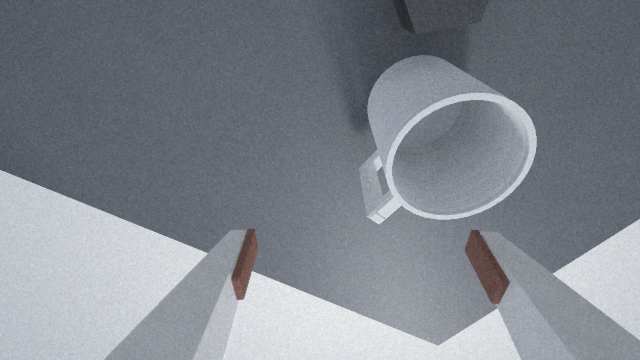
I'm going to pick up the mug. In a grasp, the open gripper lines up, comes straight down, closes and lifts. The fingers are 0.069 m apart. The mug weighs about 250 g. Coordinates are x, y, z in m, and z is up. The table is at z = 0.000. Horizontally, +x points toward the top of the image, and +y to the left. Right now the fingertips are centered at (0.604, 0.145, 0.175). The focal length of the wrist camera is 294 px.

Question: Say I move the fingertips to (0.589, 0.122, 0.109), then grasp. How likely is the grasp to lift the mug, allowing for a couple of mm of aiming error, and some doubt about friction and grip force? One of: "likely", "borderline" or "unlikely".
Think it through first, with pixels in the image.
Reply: Open fingertips: (327, 173) and (454, 173)
Their height above the table: 0.109 m
Way in: clear.
Between the pads: nothing. They close 0.009 m short of it.
Answer: unlikely

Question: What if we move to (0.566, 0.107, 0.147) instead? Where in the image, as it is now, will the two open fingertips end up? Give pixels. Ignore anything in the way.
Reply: (356, 256) and (503, 257)

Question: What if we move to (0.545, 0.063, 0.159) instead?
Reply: (446, 308) and (594, 310)

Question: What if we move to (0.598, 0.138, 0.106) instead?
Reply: (296, 156) and (425, 155)
